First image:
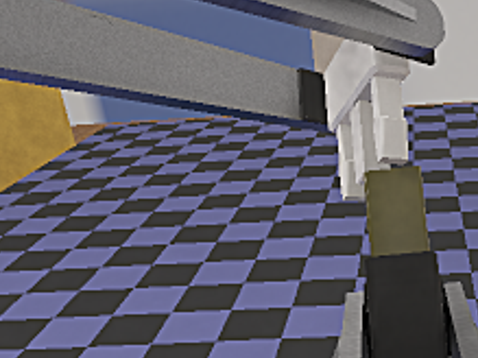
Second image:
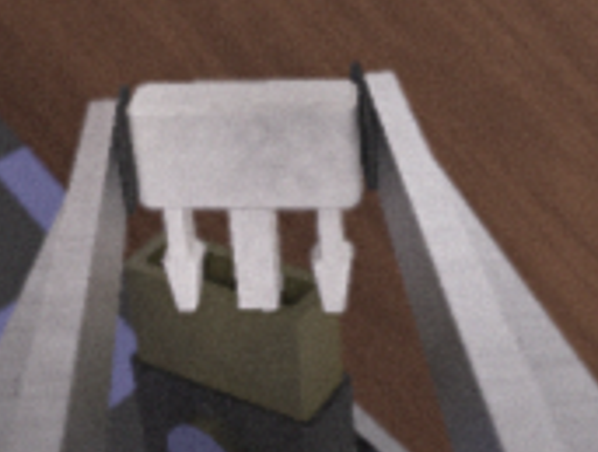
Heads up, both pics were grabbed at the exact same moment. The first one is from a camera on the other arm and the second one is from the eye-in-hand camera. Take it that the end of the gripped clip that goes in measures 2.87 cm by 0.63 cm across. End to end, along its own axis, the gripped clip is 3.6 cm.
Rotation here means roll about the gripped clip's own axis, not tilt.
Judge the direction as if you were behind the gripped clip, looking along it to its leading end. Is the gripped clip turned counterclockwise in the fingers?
no
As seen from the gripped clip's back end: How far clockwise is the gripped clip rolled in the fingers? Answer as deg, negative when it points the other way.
10.7
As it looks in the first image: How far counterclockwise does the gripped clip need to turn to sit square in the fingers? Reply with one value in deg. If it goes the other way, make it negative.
-10.7
